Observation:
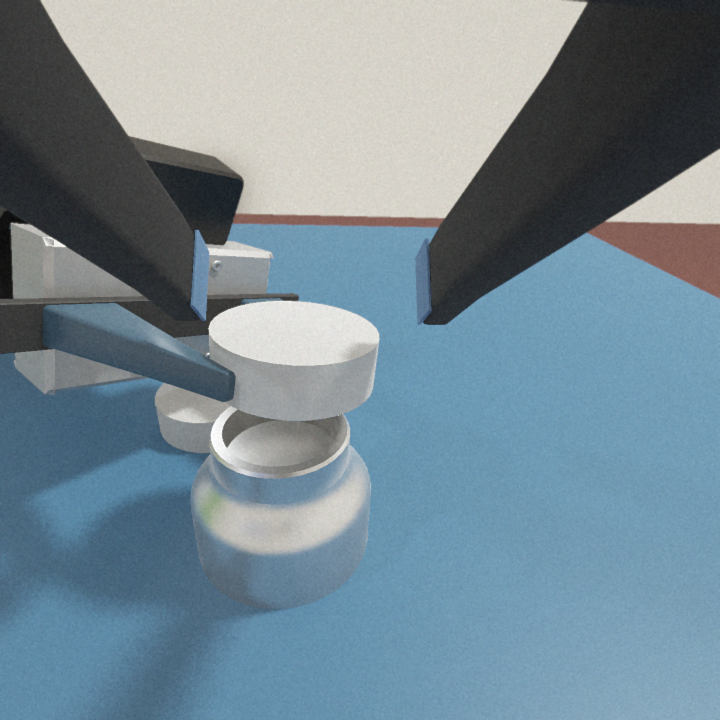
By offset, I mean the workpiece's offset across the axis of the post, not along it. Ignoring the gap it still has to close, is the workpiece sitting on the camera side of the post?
No
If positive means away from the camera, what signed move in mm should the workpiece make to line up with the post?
-3.7 mm
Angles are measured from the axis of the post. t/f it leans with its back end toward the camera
false
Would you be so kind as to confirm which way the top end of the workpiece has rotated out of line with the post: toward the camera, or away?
Away
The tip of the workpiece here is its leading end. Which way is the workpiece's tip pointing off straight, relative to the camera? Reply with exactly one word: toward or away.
toward
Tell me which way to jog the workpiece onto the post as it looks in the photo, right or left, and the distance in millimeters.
Left, 5.2 millimeters
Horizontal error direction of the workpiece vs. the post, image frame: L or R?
R
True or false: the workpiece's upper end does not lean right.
false
